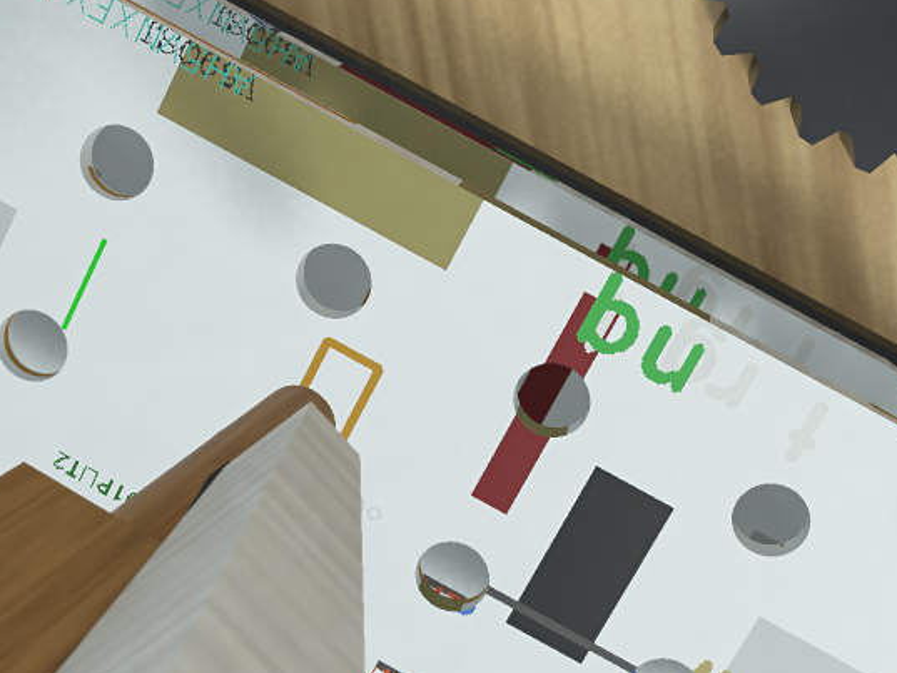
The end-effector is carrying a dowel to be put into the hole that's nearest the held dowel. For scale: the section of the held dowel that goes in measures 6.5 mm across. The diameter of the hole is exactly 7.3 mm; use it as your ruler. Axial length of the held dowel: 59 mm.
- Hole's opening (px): (333, 281)
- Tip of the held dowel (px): (297, 424)
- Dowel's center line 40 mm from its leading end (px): (41, 635)
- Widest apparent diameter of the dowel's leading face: 81 px
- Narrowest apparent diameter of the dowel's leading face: 73 px
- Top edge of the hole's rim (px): (332, 243)
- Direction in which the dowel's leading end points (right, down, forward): [0.22, -0.16, 0.96]
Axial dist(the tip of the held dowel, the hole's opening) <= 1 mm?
No
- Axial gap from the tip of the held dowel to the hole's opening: 22.8 mm
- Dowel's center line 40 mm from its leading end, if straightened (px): (105, 662)
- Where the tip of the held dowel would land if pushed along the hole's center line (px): (361, 345)
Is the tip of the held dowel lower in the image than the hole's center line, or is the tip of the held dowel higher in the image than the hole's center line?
Lower
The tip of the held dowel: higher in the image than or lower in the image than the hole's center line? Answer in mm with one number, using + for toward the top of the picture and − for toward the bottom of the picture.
-6.2
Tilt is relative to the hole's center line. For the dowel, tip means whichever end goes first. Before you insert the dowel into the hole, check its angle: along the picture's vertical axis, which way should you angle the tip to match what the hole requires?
Up
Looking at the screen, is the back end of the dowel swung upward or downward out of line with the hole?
upward
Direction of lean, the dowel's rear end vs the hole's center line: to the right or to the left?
Left
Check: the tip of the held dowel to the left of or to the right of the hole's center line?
Right
